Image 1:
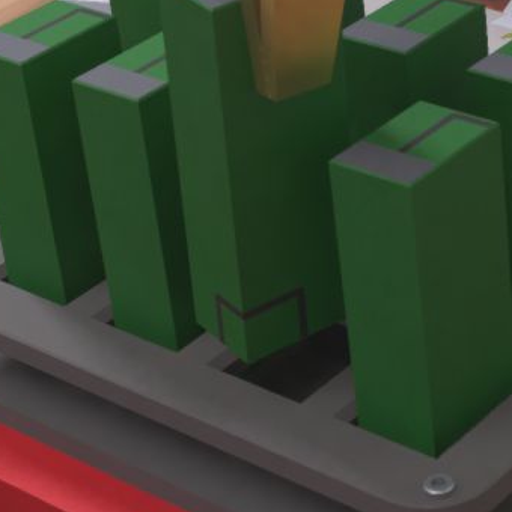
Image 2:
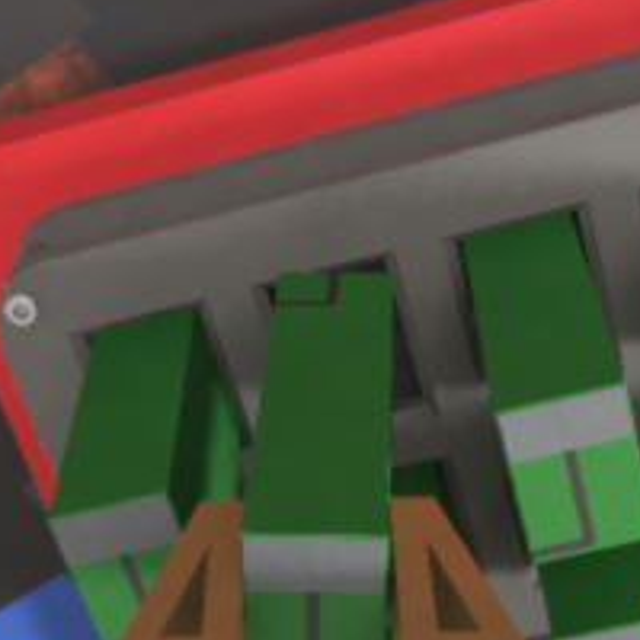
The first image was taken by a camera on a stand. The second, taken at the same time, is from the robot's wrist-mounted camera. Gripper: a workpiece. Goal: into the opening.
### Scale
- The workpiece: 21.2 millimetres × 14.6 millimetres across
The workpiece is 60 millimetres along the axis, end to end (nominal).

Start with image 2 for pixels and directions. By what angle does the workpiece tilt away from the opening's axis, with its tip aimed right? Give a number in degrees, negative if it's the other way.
3

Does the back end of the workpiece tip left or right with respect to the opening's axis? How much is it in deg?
left, 3°

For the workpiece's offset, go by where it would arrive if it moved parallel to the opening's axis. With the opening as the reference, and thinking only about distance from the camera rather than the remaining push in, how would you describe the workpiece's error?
Closer to the camera than the target

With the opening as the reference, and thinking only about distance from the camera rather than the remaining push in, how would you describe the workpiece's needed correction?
Further from the camera

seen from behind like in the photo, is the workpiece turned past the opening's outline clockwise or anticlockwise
clockwise

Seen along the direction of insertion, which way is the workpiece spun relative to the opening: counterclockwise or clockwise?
It's spun clockwise.

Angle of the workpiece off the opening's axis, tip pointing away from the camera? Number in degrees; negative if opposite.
-1
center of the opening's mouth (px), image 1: (307, 341)
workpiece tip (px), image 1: (279, 318)
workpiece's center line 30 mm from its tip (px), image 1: (263, 152)
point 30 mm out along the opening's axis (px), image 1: (286, 179)
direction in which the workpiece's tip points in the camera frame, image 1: [0.04, 0.88, 0.47]
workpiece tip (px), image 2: (337, 344)
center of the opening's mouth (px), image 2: (347, 353)
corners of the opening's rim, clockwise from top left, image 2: (265, 294), (385, 263), (426, 410), (312, 437)
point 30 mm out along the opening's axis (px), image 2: (350, 467)
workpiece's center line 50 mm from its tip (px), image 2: (319, 565)
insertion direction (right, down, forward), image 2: [0.00, -0.53, 0.85]
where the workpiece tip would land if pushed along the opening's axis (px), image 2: (336, 318)
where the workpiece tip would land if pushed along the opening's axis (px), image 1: (284, 359)
